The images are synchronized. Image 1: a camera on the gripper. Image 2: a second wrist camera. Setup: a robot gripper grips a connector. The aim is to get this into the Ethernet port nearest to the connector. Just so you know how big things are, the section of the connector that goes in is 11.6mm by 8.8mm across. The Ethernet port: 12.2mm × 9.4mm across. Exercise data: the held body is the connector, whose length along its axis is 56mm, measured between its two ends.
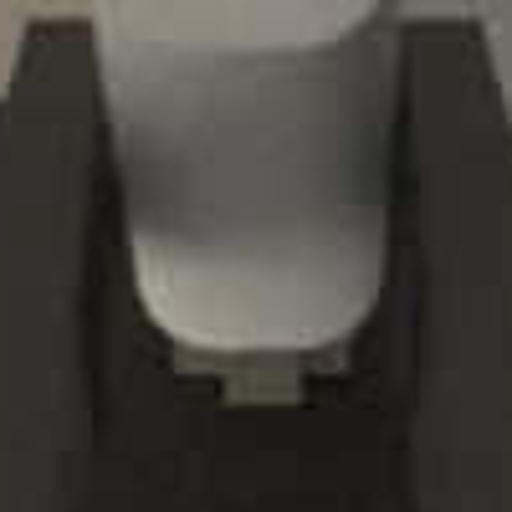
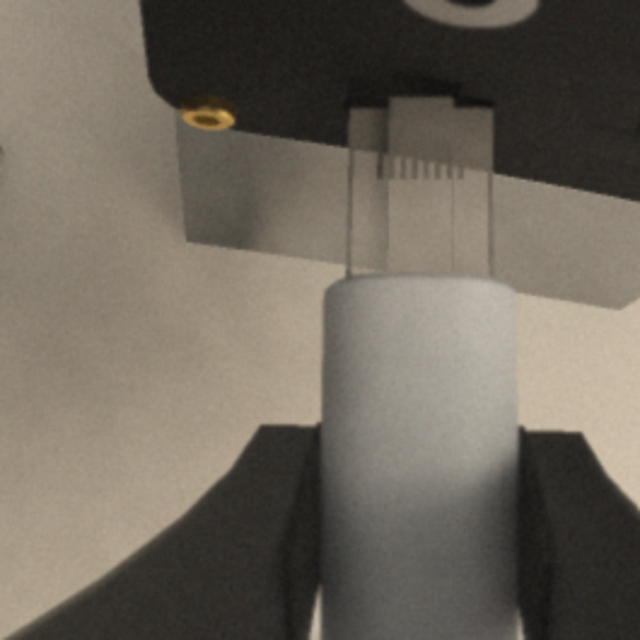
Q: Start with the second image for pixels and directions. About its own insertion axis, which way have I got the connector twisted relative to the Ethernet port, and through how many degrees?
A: Counterclockwise, through 10 degrees.
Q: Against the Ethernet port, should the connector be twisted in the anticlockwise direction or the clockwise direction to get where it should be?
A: clockwise
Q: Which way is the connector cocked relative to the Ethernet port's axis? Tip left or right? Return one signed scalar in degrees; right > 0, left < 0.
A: -6
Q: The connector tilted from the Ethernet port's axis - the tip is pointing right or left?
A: Left
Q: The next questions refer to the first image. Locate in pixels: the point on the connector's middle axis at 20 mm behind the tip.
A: (258, 219)
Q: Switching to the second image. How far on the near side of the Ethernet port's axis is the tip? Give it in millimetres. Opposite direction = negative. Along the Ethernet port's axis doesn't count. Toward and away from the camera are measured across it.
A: 1.1
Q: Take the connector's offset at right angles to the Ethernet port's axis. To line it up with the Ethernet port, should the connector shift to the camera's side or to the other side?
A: the other side
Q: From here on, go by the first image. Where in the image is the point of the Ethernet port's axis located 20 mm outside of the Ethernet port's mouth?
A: (300, 218)
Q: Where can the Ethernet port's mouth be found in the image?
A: (268, 325)
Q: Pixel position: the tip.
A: (263, 330)
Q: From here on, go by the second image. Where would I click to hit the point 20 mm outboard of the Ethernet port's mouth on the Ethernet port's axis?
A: (387, 329)
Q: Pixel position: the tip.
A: (420, 121)
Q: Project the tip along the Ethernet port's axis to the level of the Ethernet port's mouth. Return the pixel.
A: (423, 100)
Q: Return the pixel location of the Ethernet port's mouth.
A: (416, 104)
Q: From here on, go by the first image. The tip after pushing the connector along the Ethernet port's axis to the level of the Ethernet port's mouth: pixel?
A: (260, 339)
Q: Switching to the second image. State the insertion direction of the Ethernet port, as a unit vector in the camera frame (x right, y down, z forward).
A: [0.11, -0.99, 0.11]
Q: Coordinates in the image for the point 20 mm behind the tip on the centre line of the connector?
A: (419, 353)
